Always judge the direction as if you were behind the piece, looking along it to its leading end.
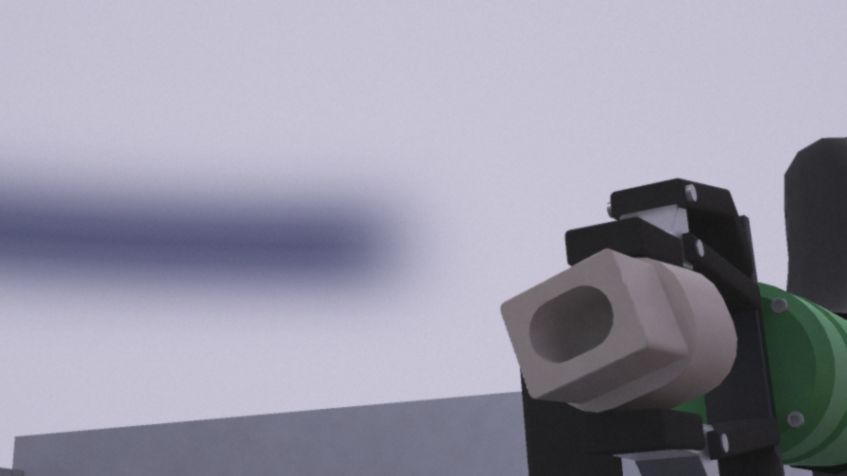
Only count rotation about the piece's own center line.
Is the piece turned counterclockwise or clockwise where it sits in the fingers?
clockwise
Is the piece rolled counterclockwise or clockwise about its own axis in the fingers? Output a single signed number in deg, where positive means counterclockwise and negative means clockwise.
-16.0
